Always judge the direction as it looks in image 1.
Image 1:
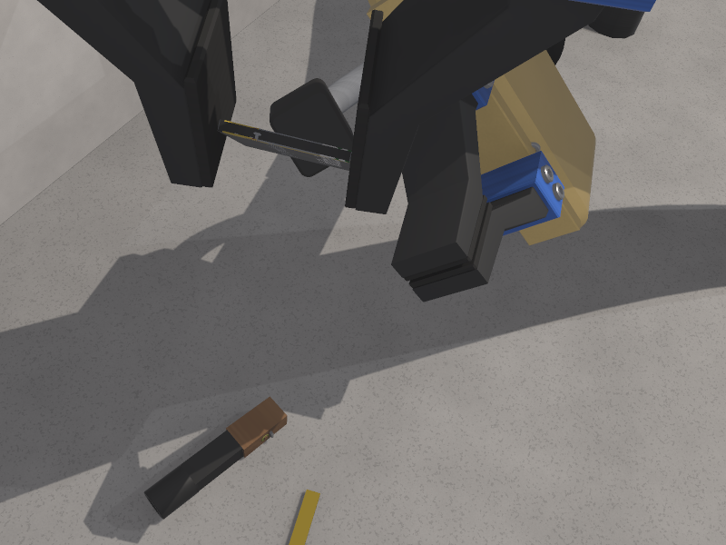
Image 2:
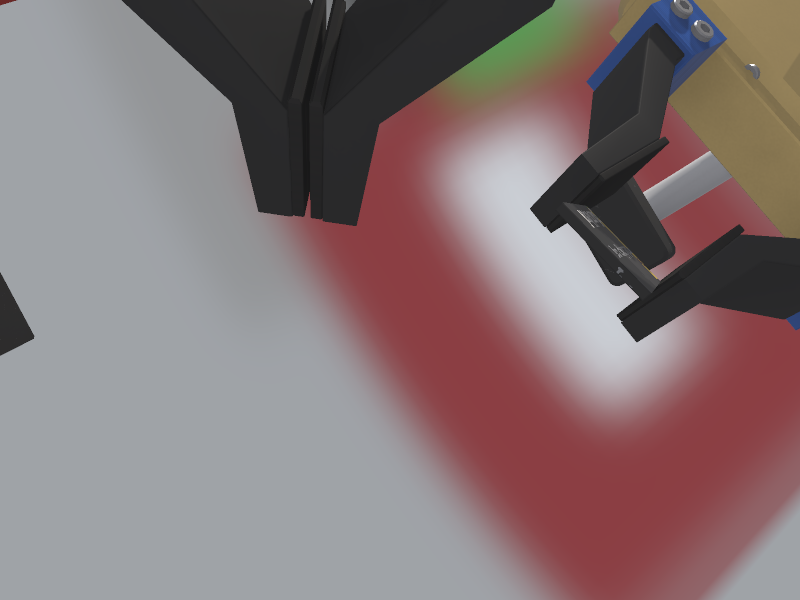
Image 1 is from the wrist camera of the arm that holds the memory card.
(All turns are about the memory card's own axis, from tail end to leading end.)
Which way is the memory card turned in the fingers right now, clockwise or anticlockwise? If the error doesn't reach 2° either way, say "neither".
Clockwise
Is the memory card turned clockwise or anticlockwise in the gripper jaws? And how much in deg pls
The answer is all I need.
Clockwise, 5°
